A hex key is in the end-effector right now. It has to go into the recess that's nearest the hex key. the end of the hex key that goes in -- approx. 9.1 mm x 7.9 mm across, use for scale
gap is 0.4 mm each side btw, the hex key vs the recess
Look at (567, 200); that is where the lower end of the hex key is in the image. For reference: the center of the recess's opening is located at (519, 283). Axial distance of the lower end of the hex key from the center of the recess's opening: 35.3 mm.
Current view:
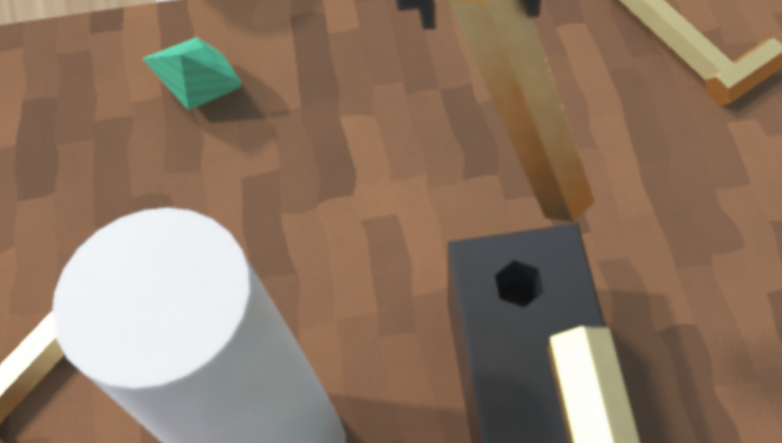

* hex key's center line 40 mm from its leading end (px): (492, 8)
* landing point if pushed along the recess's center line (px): (542, 288)
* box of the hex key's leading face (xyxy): [543, 181, 591, 220]
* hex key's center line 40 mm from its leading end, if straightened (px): (615, 27)
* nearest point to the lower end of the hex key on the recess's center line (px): (537, 194)
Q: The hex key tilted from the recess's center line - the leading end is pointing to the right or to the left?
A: right
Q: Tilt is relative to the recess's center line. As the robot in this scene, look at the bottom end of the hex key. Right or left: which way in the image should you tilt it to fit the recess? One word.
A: left
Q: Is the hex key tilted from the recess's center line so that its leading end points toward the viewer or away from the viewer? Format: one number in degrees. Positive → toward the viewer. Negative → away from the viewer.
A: 2
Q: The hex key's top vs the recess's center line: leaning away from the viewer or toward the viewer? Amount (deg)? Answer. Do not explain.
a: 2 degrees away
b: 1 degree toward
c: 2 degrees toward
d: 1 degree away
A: a
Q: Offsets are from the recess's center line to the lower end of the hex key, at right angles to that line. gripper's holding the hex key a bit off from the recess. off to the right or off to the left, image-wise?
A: to the right
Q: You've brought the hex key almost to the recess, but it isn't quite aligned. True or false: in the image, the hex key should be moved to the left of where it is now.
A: True
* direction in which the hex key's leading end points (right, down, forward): [0.30, 0.55, 0.78]
